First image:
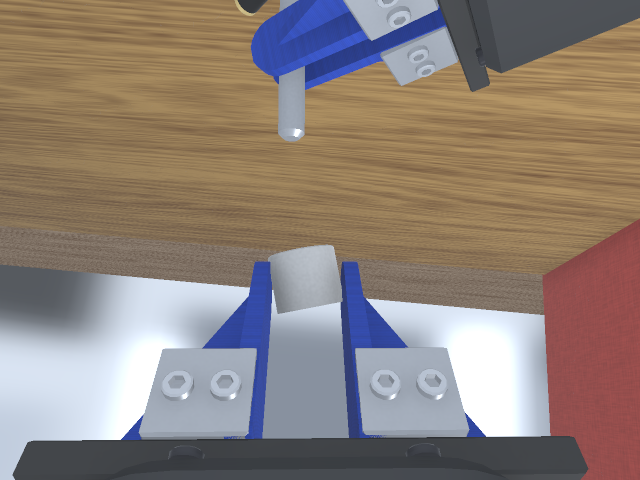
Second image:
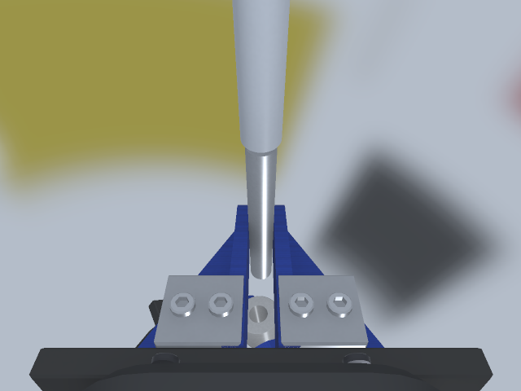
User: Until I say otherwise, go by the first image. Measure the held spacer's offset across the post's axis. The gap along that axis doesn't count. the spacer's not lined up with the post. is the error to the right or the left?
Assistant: to the right

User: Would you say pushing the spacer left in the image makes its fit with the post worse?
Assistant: No

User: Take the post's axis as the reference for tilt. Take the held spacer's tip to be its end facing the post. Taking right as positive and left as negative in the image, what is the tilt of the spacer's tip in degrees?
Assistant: -10.8°

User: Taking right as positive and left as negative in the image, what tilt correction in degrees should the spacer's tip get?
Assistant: 10.8°

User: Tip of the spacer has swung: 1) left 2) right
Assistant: 1

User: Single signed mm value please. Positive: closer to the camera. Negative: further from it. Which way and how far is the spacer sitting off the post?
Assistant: 3

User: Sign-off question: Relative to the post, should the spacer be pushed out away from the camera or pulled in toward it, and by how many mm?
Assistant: Out away from the camera, 3 mm
